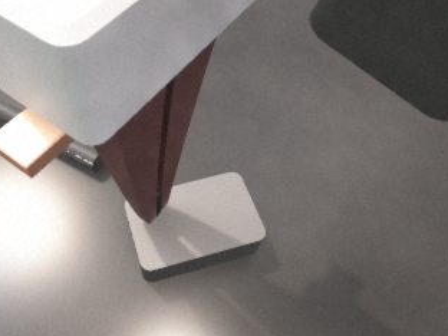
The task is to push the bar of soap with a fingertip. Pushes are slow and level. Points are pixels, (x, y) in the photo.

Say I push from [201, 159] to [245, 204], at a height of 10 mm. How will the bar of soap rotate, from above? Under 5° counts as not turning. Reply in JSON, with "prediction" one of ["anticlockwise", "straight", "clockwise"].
{"prediction": "clockwise"}
